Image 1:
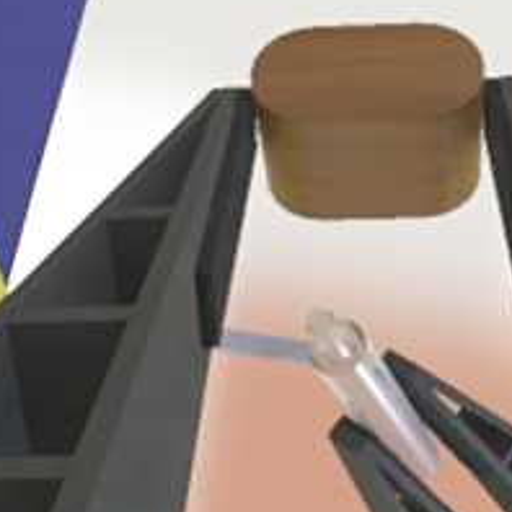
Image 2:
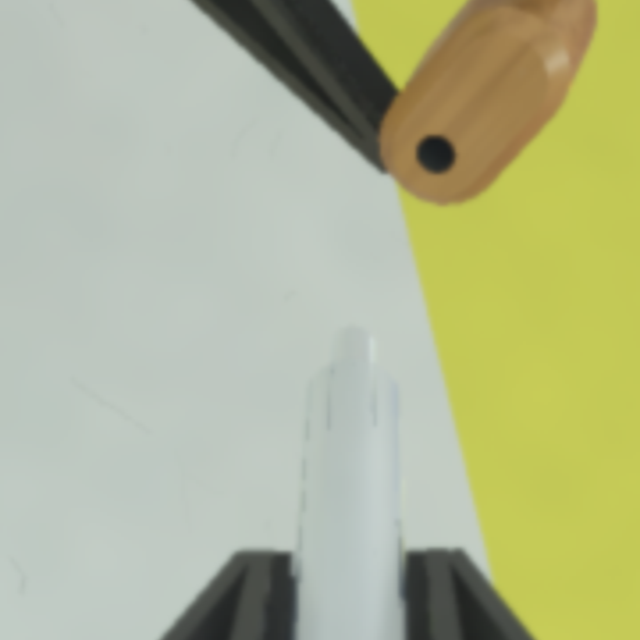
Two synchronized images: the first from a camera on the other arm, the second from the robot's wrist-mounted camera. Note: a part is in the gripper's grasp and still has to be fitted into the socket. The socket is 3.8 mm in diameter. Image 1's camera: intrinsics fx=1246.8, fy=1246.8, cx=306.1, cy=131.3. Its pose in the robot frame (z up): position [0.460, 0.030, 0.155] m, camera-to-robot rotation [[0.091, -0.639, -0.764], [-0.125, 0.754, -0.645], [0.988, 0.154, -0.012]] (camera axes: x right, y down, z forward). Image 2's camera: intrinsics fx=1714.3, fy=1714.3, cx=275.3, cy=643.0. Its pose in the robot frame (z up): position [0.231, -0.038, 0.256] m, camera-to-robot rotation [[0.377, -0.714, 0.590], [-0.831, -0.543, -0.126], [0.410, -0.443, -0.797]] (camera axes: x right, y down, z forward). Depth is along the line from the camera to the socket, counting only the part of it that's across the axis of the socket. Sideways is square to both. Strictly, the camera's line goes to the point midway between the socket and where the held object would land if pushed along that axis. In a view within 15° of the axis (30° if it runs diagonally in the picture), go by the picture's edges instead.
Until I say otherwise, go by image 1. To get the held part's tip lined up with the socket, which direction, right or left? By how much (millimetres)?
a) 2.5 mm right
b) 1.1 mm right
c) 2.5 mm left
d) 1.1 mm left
a
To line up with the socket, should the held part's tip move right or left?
Right
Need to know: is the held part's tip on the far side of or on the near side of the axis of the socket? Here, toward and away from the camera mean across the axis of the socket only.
Far side
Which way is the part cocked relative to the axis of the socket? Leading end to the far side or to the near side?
Near side
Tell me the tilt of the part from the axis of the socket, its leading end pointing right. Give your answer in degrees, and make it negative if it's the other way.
-12
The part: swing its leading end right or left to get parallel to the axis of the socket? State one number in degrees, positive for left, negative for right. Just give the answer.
-12
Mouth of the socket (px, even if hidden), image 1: (325,183)
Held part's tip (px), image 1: (319,321)
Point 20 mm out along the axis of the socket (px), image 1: (338,295)
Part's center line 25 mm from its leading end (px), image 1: (366,387)
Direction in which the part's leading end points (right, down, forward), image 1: [-0.26, -0.48, -0.84]
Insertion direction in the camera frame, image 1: [-0.08, -0.66, -0.75]
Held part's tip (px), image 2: (352,344)
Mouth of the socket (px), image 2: (435,154)
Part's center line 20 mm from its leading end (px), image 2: (350,481)
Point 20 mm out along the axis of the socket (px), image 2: (379,255)
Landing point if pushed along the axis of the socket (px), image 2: (435,190)
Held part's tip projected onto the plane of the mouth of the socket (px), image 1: (298,167)
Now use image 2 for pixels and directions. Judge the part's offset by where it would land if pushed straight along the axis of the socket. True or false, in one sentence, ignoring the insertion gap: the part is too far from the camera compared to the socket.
True, it is too far from the camera.
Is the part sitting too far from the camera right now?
Yes
